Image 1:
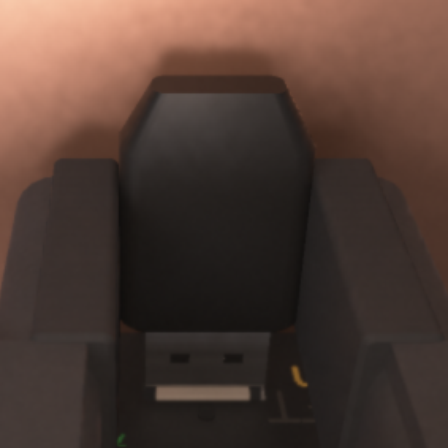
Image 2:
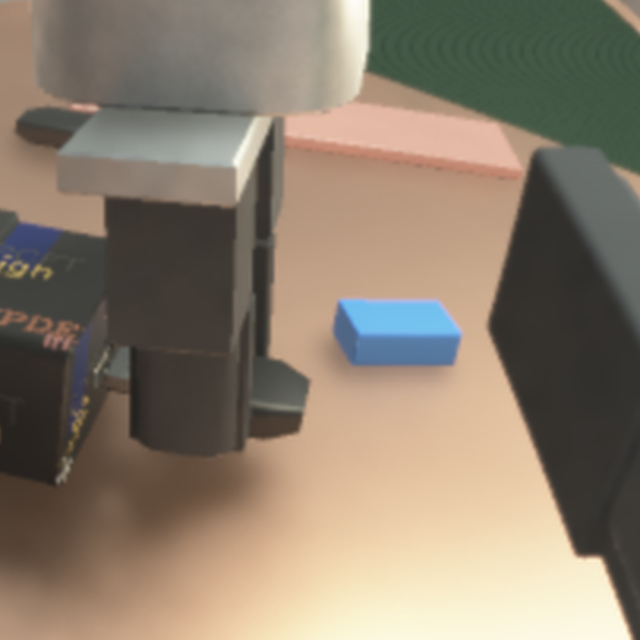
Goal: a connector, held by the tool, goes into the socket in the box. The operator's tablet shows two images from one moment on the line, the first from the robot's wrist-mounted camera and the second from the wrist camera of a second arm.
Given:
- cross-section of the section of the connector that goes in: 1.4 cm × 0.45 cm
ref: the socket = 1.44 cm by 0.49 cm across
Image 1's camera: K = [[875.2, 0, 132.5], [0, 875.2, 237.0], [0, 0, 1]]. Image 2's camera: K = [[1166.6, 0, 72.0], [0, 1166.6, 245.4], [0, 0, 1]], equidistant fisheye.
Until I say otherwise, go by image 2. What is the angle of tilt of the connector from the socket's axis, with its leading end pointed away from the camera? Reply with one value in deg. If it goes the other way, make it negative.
0
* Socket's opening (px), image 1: (203, 385)
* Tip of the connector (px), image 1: (203, 375)
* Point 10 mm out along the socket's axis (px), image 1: (206, 318)
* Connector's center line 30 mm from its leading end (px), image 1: (215, 145)
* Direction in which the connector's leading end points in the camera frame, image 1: [0.00, 0.86, 0.50]
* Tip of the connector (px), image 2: (112, 366)
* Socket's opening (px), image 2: (104, 364)
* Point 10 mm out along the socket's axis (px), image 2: (156, 375)
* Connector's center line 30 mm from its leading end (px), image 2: (270, 398)
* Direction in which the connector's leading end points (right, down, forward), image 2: [-0.96, -0.18, 0.22]
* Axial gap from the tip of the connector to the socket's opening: 2 mm
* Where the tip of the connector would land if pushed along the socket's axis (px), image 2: (104, 364)
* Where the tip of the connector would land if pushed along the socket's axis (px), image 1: (203, 385)
